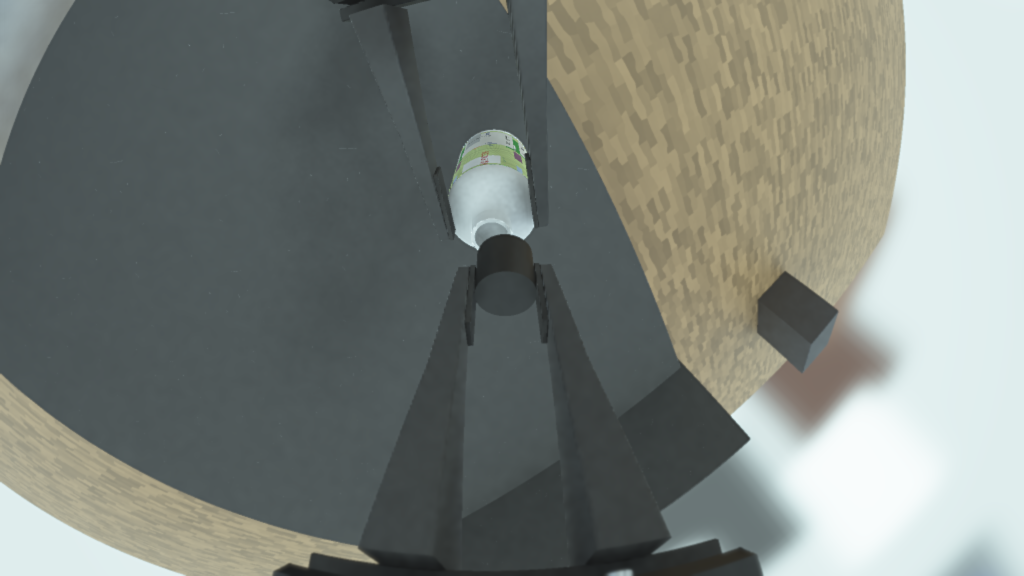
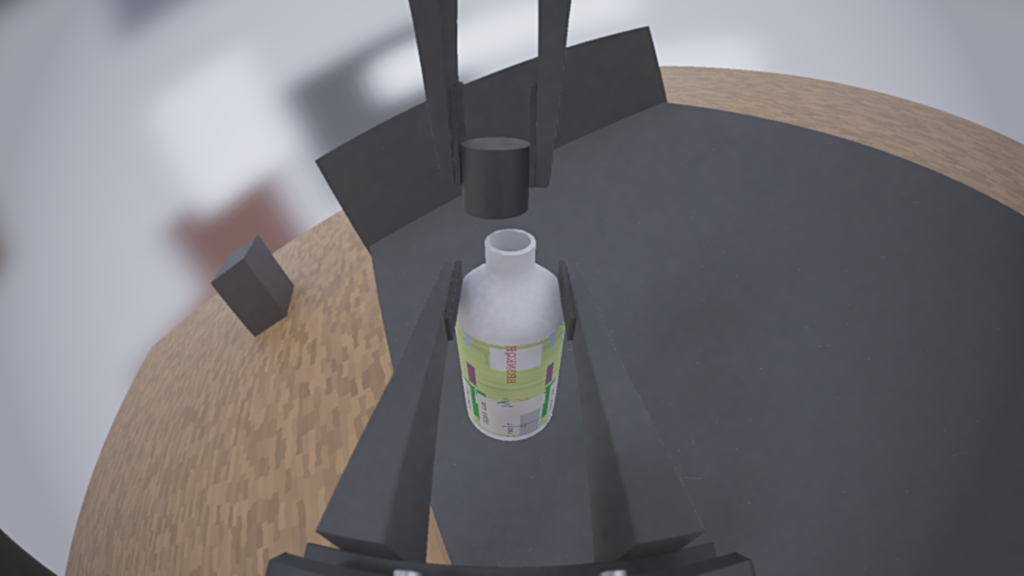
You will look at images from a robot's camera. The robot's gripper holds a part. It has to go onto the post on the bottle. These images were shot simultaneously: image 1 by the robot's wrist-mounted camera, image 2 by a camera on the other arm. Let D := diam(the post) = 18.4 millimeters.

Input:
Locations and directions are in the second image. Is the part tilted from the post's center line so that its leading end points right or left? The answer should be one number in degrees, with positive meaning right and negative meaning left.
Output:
-1.0

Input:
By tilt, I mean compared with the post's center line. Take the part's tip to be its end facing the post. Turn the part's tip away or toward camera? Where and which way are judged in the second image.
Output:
away

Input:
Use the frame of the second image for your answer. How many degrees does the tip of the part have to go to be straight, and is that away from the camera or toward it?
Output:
5.1°, away from the camera

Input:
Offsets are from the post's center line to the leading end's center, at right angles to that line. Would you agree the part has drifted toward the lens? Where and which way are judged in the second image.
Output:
No

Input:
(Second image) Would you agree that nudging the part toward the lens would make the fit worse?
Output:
No
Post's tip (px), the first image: [491, 237]
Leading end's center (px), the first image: [504, 256]
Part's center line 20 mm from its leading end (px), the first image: [505, 288]
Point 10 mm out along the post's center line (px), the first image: [491, 249]
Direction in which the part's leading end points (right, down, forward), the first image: [-0.03, -0.67, 0.74]
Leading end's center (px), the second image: [495, 207]
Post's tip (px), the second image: [510, 240]
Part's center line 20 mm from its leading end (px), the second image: [495, 152]
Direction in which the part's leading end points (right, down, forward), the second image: [-0.01, 0.85, 0.53]
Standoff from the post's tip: 11.9 mm
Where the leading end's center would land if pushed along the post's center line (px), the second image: [496, 236]
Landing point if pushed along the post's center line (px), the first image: [504, 241]
